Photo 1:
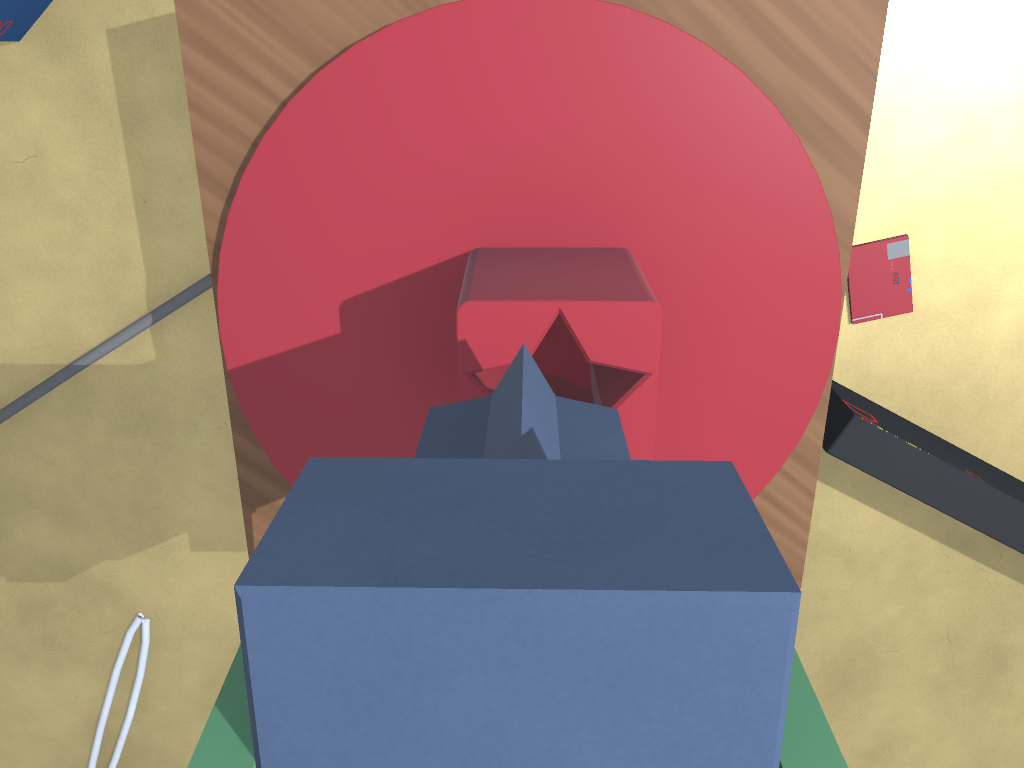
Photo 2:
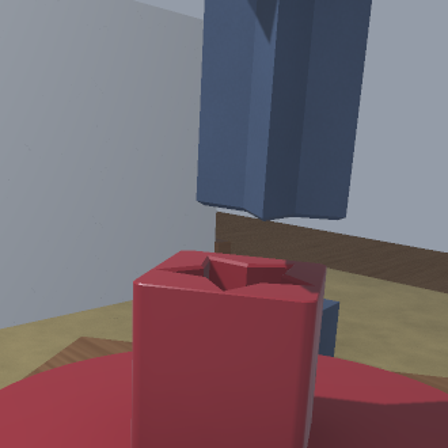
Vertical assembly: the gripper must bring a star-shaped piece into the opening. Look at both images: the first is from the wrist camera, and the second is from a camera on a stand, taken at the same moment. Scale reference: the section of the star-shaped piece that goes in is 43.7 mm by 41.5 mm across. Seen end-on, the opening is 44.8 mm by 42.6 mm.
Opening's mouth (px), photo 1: (557, 401)
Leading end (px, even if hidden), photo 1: (523, 434)
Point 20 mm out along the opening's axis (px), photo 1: (560, 434)
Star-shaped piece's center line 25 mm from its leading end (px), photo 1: (522, 480)
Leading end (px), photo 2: (273, 209)
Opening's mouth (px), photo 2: (240, 272)
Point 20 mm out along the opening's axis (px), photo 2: (244, 207)
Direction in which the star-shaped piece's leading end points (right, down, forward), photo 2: [-0.09, 0.94, 0.34]
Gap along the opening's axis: 20 mm
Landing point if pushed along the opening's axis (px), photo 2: (268, 275)
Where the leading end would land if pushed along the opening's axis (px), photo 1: (522, 401)
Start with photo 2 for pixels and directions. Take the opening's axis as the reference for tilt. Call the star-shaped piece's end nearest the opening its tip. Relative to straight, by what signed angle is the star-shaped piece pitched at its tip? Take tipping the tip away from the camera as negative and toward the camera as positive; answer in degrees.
-3°
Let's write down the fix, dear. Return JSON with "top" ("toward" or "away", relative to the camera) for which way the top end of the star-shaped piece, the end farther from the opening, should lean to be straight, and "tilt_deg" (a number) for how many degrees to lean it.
{"top": "away", "tilt_deg": 3}
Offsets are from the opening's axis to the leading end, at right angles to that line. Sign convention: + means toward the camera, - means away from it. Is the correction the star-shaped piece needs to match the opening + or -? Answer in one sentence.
The correction is -.
